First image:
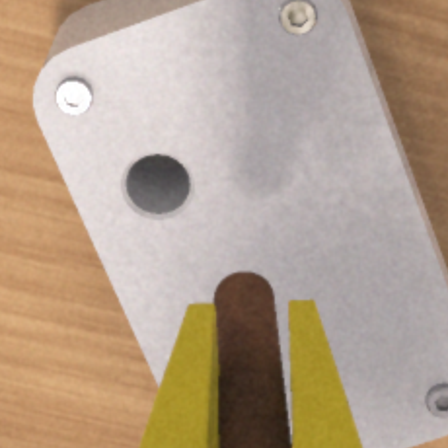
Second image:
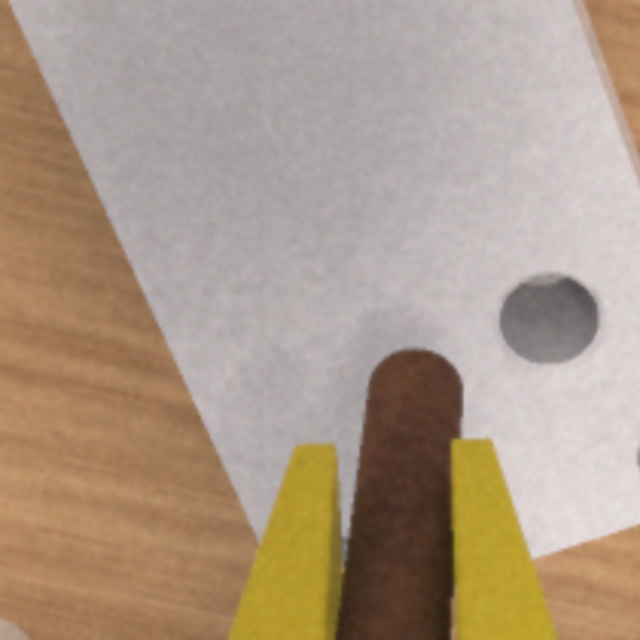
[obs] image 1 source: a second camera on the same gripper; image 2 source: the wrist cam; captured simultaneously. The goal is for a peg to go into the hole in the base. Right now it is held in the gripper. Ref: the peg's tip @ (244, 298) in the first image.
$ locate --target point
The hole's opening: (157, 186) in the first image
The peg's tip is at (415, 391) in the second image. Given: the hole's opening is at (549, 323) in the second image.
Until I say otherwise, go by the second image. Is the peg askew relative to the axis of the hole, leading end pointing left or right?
Right

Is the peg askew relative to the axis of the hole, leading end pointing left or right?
Right

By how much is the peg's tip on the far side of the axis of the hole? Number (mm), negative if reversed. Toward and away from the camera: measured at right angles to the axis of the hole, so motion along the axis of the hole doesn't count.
-5.6

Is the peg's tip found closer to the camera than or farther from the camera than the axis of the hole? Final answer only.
Closer

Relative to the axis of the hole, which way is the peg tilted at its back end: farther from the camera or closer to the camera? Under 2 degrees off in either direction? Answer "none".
none

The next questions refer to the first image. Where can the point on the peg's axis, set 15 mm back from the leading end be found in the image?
(249, 365)

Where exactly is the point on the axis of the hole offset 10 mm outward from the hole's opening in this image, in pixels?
(152, 218)

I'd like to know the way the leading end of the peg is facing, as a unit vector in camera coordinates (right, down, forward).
[-0.07, -0.37, 0.92]

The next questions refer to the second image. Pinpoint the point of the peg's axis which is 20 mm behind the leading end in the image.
(402, 535)

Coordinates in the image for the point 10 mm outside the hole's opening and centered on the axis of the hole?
(557, 380)

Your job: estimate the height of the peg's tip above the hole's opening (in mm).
21.1

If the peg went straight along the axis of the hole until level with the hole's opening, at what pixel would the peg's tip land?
(414, 267)

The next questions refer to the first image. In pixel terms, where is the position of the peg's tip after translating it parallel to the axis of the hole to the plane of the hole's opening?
(245, 222)
